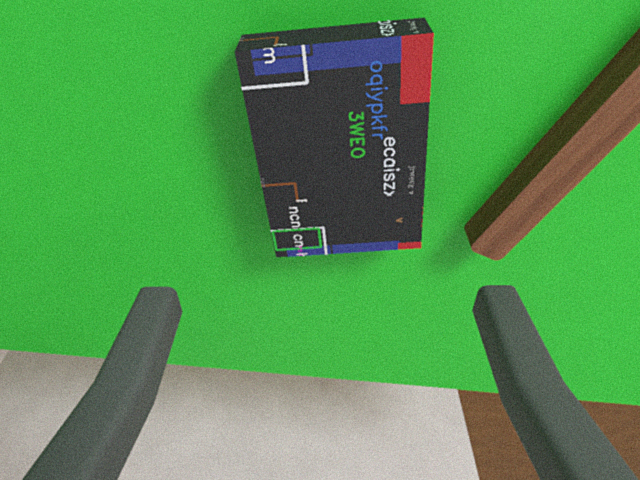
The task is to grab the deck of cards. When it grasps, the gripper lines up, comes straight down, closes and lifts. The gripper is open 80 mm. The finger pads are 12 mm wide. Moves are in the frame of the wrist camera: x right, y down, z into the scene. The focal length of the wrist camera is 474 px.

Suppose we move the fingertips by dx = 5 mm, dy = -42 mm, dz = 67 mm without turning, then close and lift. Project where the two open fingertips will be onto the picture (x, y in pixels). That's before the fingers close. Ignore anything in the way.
(239, 177) and (433, 176)

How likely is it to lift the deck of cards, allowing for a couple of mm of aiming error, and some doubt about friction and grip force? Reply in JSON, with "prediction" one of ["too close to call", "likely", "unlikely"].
{"prediction": "unlikely"}
